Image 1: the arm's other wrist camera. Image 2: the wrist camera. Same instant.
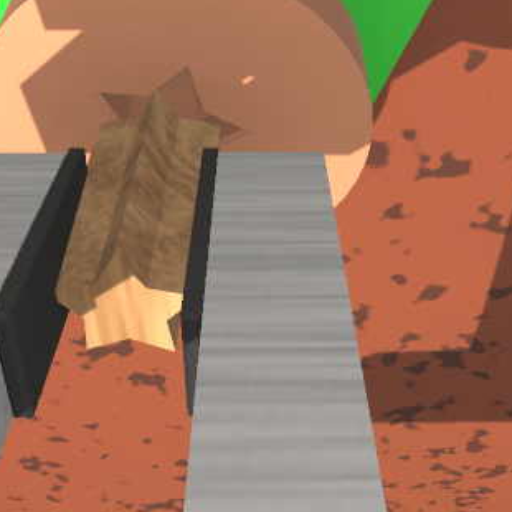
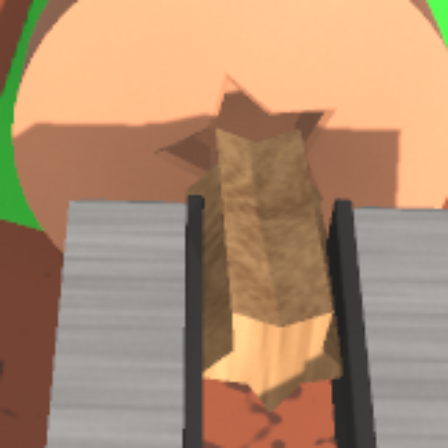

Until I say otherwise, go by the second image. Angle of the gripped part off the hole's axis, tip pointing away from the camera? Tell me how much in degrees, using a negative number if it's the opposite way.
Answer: -5
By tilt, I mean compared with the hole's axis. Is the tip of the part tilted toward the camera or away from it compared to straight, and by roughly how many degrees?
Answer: Toward the camera, 5°
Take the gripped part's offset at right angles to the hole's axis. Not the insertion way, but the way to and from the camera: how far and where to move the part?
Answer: 0.9 mm closer to the camera
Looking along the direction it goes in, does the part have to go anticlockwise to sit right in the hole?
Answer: No
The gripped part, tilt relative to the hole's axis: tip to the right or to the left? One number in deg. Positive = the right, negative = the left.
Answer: -1
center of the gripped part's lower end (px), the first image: (162, 139)
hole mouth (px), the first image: (166, 132)
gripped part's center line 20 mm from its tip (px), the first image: (139, 242)
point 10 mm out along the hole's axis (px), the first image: (159, 182)
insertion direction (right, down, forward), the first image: [0.00, -0.71, 0.70]
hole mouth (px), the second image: (251, 155)
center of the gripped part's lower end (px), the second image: (254, 173)
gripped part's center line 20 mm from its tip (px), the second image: (268, 288)
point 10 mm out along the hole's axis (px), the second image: (256, 202)
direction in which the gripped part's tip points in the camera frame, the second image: [-0.03, -0.63, 0.78]
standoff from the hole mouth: 2.6 mm
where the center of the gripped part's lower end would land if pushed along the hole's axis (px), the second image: (252, 161)
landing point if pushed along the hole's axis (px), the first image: (164, 127)
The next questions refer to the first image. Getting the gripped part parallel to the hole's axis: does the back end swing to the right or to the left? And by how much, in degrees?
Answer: 2 degrees right
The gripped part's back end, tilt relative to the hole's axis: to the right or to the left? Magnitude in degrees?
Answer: 2 degrees left
